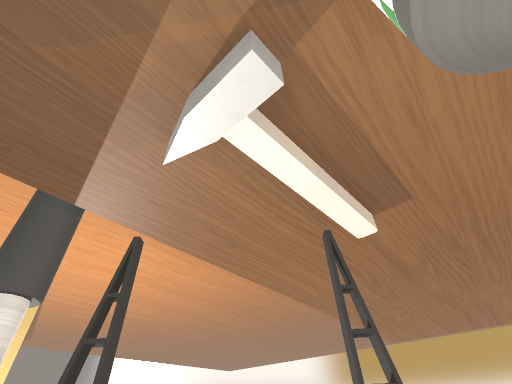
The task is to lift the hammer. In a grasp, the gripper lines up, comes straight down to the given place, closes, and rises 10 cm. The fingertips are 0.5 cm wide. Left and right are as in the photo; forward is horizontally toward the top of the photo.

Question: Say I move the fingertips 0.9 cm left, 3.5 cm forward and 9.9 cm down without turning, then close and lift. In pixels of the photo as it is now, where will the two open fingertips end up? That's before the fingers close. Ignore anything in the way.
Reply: (147, 58) and (287, 54)

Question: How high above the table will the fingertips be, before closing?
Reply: 1.5 cm

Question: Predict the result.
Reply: It slips out as the fingers close.
